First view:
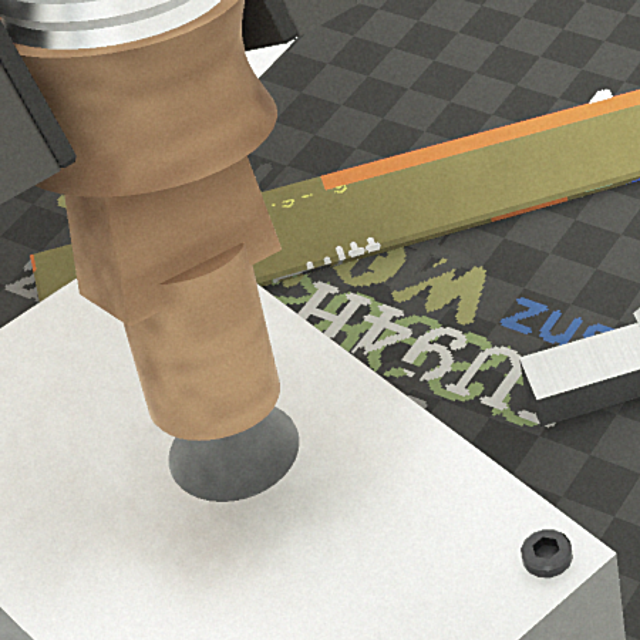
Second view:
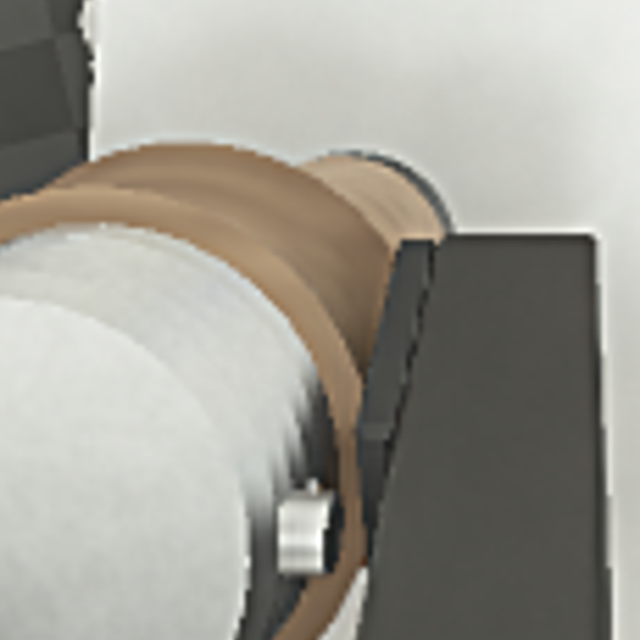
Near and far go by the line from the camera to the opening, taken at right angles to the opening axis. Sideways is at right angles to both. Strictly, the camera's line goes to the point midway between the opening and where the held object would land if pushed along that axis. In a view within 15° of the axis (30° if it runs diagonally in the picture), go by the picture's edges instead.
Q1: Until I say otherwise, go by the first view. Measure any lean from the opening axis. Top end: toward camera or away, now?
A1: away
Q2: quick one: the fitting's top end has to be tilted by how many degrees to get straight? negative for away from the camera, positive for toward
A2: +12.9°
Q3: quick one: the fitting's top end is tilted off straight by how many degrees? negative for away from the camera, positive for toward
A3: -12.9°
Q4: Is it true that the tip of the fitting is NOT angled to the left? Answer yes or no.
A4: no
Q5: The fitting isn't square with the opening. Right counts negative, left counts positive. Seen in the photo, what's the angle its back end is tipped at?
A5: -4.1°
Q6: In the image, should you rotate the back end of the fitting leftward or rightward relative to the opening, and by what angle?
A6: Leftward, 4.1°
